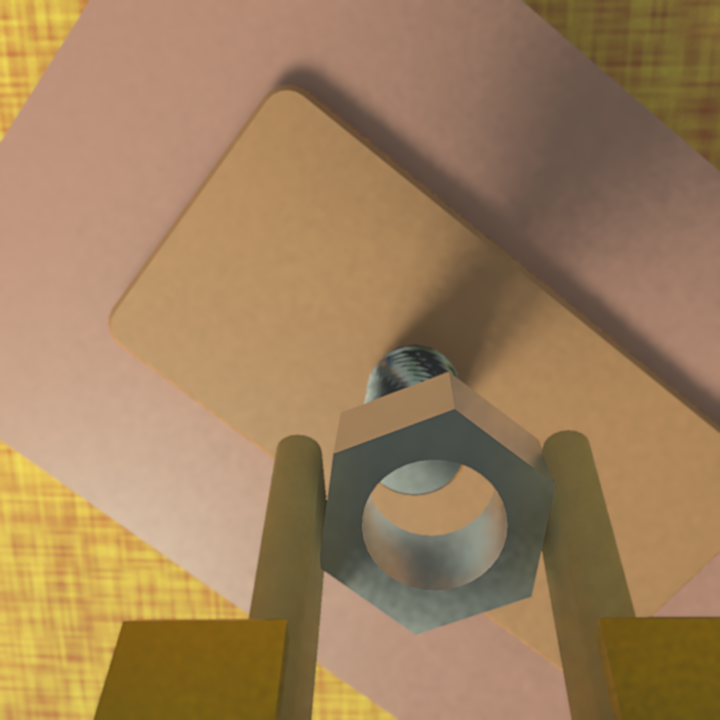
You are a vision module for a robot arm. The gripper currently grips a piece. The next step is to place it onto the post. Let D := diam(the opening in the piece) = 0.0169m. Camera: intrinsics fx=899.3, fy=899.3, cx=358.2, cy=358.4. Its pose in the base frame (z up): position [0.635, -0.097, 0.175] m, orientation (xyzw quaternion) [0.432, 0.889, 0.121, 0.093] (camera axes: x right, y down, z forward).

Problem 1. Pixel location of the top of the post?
(413, 447)
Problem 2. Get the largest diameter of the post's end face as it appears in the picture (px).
102
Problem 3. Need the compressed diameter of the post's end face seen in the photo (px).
94
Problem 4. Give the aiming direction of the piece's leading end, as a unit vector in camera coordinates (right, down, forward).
[0.05, -0.30, 0.95]
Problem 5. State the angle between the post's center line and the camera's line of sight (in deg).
23
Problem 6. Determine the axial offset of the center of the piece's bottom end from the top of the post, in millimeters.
9.8
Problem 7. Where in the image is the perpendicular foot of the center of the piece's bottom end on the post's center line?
(413, 476)
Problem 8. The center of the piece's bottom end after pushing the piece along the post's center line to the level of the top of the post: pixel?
(429, 448)
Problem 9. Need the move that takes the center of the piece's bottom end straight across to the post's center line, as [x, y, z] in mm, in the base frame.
[1.3, -1.8, 0.0]
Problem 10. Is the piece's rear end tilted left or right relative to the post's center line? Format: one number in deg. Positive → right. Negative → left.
1
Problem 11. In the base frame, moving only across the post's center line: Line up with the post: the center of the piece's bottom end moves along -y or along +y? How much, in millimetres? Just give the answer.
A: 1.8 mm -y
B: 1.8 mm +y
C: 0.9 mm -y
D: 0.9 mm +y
A
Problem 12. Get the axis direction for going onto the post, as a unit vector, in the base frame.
[0.00, 0.00, -1.00]
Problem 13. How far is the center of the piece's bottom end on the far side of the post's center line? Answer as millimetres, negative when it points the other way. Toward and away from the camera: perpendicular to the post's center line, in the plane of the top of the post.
0.1
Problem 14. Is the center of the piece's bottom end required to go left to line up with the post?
Yes
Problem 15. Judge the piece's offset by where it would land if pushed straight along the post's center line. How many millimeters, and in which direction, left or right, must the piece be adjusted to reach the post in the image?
2.3 mm, left
